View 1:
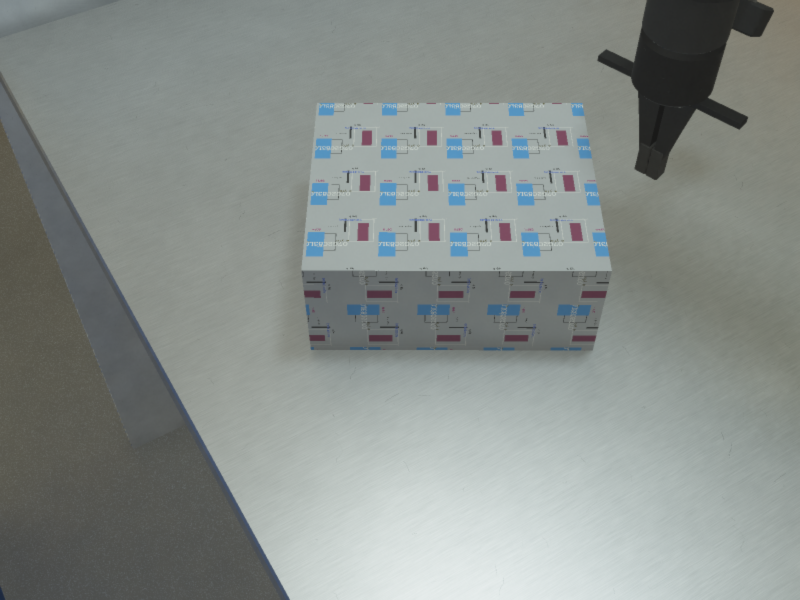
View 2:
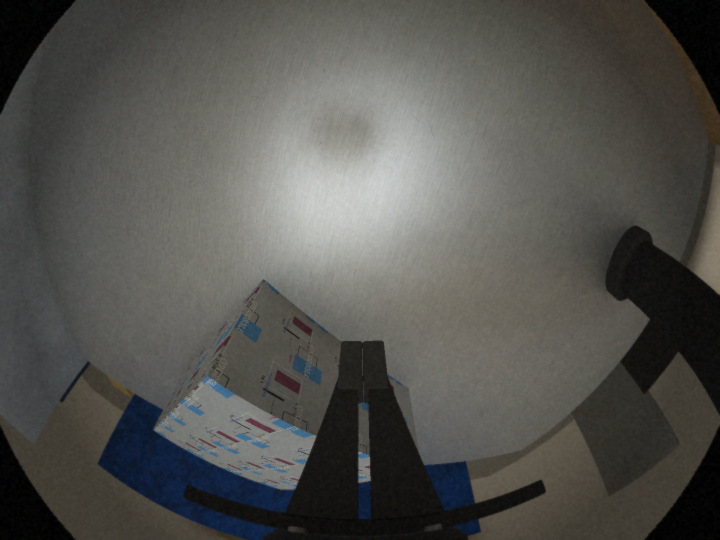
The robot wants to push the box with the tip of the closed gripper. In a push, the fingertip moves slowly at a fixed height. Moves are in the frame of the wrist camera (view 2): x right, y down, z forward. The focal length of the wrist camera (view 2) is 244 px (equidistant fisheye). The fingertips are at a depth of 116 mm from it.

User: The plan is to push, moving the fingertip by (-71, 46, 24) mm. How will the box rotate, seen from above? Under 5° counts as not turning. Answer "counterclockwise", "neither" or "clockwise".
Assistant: counterclockwise

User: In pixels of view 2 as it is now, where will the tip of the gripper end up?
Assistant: (256, 395)

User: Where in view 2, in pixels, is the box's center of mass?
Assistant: (269, 423)

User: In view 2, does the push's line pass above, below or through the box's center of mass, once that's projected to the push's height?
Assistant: Above it

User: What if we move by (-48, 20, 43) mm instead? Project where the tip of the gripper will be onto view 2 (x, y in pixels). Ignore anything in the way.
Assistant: (292, 355)

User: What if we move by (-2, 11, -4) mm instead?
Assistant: (358, 373)

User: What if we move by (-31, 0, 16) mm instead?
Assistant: (308, 339)

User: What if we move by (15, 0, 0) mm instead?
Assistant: (393, 349)

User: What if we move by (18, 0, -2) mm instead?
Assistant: (400, 350)

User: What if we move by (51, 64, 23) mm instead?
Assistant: (436, 421)

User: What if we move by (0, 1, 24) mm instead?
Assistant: (362, 338)

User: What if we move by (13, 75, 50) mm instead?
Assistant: (377, 417)
